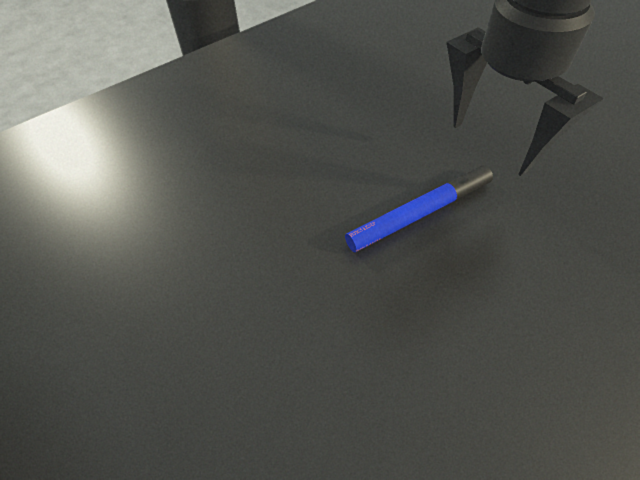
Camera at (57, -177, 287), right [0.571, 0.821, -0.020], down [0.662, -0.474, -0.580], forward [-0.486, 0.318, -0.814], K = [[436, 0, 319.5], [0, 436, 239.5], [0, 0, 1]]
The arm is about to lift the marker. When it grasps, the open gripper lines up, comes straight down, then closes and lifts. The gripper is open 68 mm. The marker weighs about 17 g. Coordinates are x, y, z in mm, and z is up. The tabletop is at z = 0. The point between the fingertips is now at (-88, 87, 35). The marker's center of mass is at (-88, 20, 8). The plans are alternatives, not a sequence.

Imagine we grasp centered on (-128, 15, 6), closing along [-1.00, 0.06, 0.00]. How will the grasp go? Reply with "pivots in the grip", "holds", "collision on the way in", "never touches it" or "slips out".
collision on the way in

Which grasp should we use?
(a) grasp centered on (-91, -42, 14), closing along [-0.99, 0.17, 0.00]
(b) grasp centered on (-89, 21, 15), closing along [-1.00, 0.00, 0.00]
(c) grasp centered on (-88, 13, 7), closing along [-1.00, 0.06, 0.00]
(c)

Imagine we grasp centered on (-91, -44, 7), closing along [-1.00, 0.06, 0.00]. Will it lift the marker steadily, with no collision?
Yes.

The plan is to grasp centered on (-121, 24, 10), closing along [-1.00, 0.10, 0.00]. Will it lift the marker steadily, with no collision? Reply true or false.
false

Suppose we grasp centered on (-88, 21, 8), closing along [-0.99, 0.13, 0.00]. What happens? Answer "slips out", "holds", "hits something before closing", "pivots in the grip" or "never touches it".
holds

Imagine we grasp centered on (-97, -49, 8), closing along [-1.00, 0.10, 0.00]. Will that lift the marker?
Yes

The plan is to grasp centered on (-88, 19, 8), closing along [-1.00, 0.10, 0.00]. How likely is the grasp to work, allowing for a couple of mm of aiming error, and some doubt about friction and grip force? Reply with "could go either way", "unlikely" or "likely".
likely

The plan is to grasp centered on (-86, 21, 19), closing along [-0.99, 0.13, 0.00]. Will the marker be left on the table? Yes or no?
Yes

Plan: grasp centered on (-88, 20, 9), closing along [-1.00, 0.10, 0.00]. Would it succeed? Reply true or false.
true
